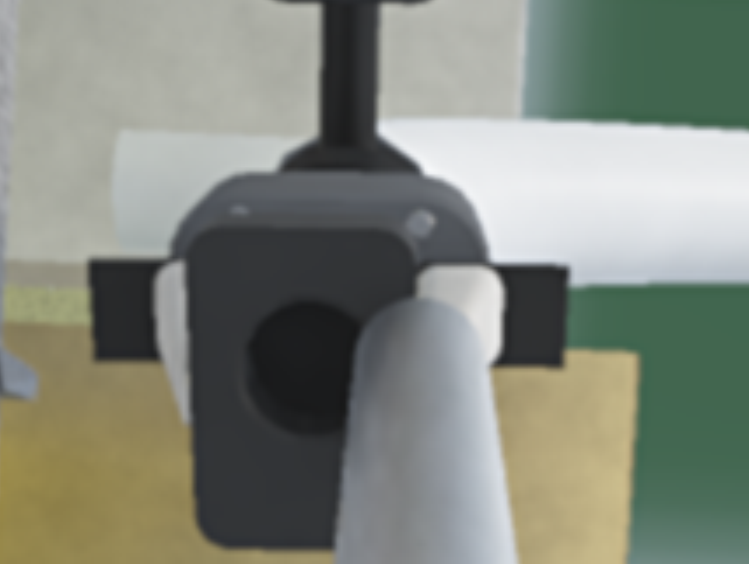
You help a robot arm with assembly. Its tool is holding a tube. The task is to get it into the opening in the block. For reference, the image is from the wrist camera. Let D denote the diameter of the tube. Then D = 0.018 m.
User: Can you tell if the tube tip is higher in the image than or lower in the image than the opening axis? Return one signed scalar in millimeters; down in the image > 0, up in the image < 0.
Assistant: -2.3
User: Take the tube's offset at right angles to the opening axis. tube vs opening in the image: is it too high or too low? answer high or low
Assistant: high
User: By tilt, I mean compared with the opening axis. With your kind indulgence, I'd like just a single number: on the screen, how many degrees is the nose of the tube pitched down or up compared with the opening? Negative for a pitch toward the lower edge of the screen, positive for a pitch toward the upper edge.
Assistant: +4°
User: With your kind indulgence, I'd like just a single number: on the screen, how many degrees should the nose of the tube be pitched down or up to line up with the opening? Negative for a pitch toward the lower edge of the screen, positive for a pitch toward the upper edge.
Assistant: -4°
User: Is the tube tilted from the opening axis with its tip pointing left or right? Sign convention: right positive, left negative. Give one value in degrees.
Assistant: 0
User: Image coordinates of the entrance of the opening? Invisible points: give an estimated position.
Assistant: [309, 371]
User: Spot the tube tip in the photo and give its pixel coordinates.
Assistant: [420, 364]
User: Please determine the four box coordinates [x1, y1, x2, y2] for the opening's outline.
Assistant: [242, 302, 376, 437]
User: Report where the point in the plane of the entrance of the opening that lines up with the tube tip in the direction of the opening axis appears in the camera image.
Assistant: [420, 355]
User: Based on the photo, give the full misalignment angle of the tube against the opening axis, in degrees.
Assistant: 4°
